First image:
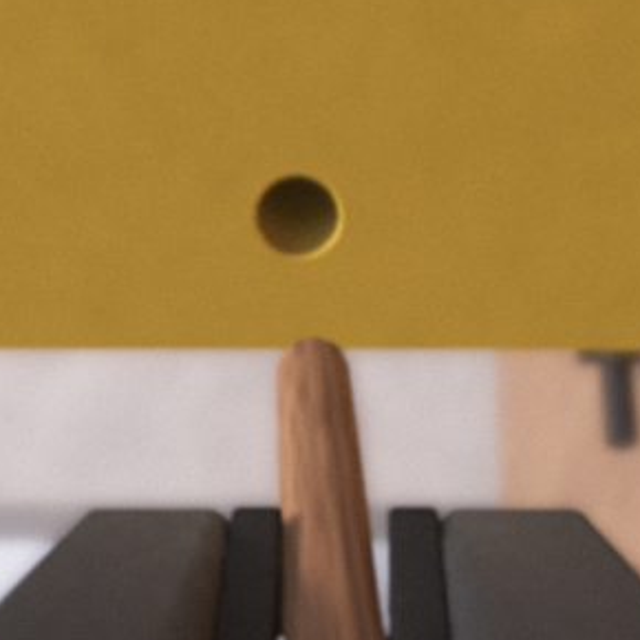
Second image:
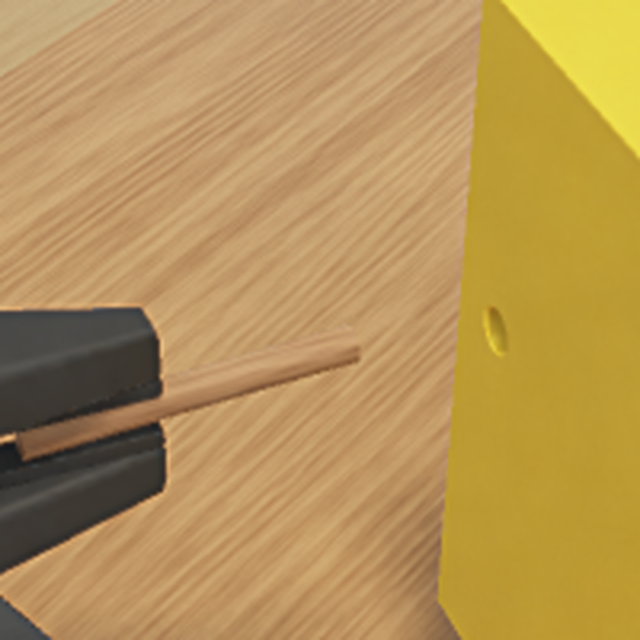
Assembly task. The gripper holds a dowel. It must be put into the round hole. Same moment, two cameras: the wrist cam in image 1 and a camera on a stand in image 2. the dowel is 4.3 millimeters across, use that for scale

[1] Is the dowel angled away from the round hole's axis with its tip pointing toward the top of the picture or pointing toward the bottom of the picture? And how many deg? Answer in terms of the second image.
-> 2 deg up
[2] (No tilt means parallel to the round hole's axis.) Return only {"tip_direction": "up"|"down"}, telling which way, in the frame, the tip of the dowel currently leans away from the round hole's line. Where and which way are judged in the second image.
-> {"tip_direction": "up"}
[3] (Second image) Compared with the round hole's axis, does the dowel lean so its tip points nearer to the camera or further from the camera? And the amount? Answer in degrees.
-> 2 deg nearer
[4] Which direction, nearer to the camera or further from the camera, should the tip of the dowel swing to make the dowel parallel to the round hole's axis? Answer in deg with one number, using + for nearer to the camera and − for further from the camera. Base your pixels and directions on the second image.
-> -2
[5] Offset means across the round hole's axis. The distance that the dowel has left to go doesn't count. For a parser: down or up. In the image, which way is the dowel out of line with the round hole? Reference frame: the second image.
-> up
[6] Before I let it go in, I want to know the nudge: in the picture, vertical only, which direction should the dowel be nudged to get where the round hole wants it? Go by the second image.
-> Down
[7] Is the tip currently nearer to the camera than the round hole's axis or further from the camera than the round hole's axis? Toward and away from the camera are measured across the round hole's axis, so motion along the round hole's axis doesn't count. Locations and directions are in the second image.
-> further
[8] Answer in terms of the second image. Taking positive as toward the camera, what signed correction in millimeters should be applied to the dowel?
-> +4.6 mm
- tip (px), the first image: (313, 373)
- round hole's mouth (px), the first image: (297, 216)
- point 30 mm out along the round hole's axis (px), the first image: (280, 385)
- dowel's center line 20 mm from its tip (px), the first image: (325, 521)
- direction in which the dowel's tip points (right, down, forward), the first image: [-0.05, -0.28, 0.96]
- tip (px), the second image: (352, 343)
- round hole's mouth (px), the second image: (496, 330)
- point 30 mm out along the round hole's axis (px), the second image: (239, 395)
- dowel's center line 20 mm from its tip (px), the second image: (180, 393)
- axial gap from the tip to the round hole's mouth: 14.9 mm
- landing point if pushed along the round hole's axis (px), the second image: (475, 312)
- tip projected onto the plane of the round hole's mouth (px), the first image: (317, 292)
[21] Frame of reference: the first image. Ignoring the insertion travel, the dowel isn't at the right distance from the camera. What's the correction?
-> Bring it closer to the camera.
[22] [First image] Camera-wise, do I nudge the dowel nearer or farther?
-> nearer
